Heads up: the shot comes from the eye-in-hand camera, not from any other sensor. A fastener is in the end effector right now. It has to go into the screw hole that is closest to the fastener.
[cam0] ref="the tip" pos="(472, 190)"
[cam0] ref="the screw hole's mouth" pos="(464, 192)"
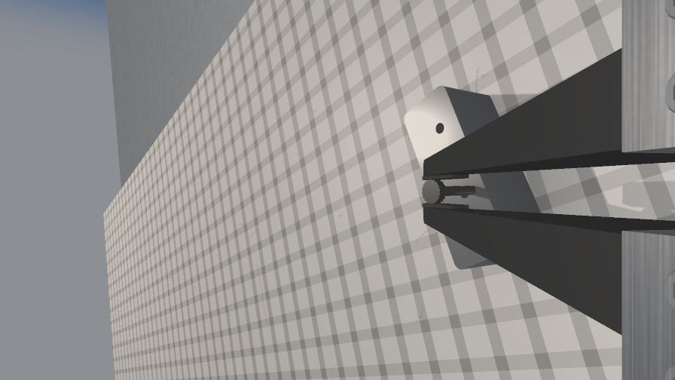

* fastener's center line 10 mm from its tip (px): (449, 191)
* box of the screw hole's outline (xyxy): [459, 186, 469, 198]
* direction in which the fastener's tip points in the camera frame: [0.82, -0.03, 0.57]
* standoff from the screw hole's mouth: 0 mm
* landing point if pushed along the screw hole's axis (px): (473, 190)
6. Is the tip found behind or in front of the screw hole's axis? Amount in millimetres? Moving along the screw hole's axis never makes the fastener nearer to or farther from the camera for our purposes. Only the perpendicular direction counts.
3 mm in front
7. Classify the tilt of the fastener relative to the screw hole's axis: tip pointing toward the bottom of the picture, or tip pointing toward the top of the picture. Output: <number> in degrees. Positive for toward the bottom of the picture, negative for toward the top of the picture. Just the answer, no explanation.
-1
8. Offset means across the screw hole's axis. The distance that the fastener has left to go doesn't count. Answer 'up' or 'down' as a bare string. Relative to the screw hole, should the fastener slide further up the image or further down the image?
down
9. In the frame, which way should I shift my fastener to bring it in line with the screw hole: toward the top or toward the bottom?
bottom
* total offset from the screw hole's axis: 3 mm
